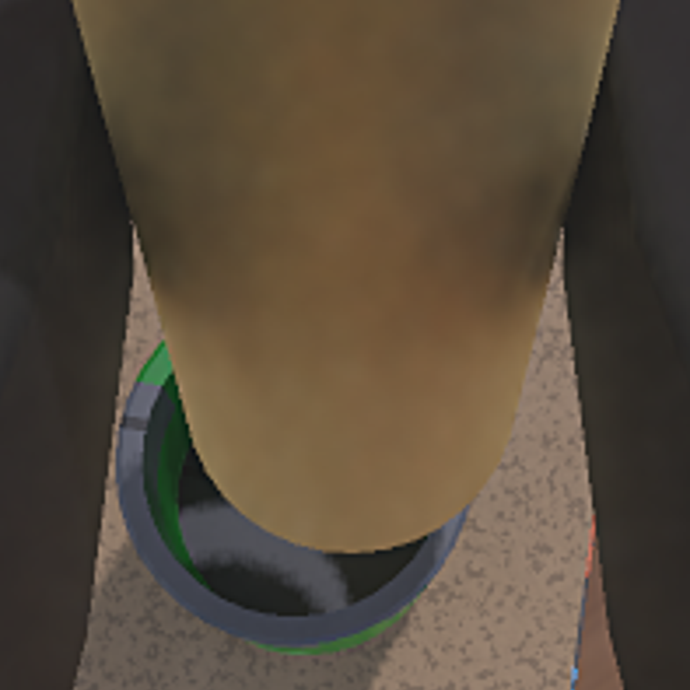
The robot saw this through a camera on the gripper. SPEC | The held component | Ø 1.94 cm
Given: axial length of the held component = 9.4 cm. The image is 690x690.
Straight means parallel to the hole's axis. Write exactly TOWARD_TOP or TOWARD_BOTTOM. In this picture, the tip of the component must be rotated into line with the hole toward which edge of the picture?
TOWARD_TOP
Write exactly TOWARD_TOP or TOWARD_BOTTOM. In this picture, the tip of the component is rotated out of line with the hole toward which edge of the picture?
TOWARD_BOTTOM
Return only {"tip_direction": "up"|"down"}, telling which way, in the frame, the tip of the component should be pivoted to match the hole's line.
{"tip_direction": "up"}
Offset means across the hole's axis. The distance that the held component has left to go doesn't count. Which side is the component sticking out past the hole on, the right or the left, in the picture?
right
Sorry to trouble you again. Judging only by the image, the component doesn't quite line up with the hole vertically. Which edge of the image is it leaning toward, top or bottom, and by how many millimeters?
Top, 2.2 mm
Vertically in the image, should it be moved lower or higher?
Lower
